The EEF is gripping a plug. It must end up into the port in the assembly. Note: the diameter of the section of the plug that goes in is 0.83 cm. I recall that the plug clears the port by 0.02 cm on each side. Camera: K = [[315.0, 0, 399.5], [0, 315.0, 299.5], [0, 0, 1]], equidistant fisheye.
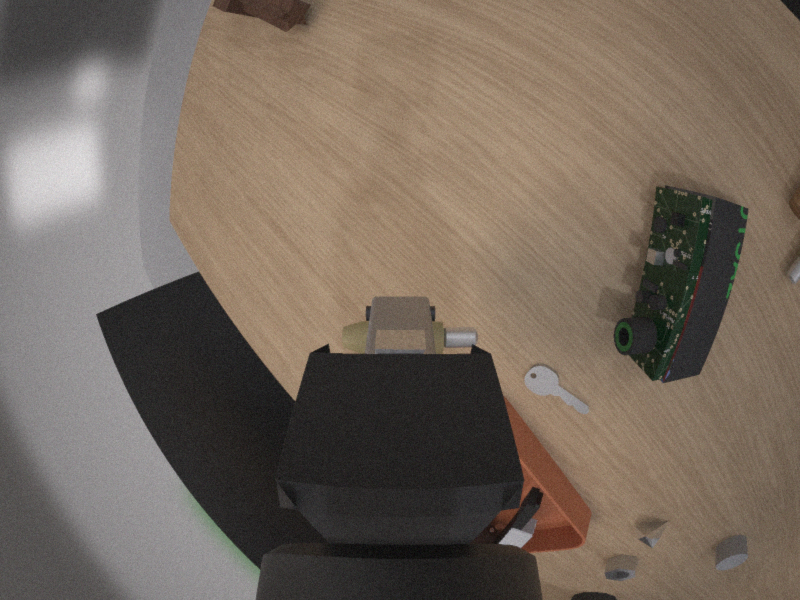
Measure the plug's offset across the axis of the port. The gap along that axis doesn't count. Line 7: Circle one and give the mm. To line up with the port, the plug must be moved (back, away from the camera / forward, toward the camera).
Forward, toward the camera, 3 mm
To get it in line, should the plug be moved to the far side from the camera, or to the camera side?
To the camera side, 3 mm.
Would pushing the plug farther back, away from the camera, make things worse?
Yes
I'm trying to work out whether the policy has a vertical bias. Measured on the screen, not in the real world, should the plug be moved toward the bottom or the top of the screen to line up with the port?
Bottom
